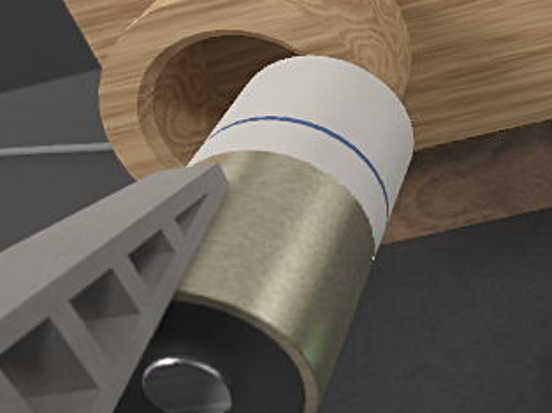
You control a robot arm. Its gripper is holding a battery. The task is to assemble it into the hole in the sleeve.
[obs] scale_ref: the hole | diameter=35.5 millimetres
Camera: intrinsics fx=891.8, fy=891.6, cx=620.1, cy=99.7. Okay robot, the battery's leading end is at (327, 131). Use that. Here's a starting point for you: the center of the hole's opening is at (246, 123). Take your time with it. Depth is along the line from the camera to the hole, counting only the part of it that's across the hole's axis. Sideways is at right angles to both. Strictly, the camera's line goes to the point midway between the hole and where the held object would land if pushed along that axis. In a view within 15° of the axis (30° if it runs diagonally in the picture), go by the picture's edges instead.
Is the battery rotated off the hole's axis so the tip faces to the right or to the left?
right
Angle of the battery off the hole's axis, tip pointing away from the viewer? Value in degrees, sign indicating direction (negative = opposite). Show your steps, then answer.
Tip at (327, 131)
50 mm back along its center line: (224, 323)
If it were straight, that would be at (247, 312)
The difference has a component of 19.3 px away from the viewer
At about 5.39 px/mm, that's 19.3 / 5.39 = 3.6 mm
Its tail end leans asin(3.6 / 50) = 4° that way, so its tip points toward the viewer
Answer: -4
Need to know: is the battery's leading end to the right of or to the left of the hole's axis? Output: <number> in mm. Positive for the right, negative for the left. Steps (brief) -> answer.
Tip at (327, 131), hole at (246, 123)
Gap along the axis ≈ 3.0 mm
Pushed straight in, it lands at (330, 123)
Its miss has a component of 74.6 px to the right
Scale that way ≈ 5.47 px/mm
Offset = 74.6 / 5.47 = 13.6 mm
Answer: +13.6
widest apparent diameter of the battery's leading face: 180 px
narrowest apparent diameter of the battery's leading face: 139 px
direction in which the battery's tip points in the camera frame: [0.01, -0.51, 0.86]
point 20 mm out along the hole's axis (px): (210, 182)
